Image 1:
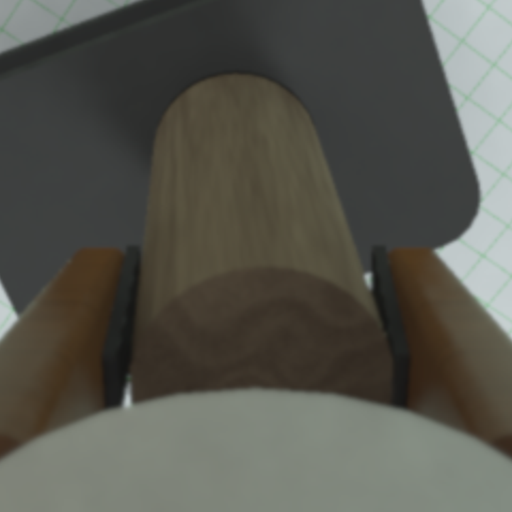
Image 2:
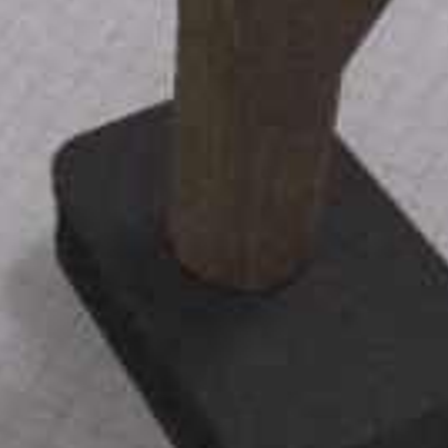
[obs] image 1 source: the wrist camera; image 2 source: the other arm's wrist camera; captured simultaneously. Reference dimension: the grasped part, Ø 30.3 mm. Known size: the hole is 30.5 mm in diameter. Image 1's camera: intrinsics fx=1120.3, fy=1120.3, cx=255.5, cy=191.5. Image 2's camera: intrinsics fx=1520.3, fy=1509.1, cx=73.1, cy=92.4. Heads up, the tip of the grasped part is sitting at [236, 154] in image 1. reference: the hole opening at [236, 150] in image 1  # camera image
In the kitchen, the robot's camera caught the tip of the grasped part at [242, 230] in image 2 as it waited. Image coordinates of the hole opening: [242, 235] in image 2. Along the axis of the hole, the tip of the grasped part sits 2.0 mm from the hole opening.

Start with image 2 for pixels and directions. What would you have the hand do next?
It's lined up and straight, so slide it straight in.
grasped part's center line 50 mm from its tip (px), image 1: [248, 265]
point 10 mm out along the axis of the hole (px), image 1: [238, 168]
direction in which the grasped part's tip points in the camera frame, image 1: [-0.05, -0.35, 0.94]
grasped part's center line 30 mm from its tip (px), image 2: [252, 132]
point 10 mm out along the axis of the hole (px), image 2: [245, 204]
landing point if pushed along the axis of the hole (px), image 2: [242, 236]
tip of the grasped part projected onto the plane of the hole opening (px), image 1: [235, 150]
